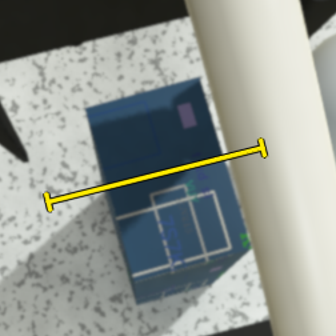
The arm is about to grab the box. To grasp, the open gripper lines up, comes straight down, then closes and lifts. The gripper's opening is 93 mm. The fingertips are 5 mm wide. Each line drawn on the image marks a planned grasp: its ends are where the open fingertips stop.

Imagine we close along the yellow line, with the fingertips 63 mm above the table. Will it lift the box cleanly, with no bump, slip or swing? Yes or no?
Yes
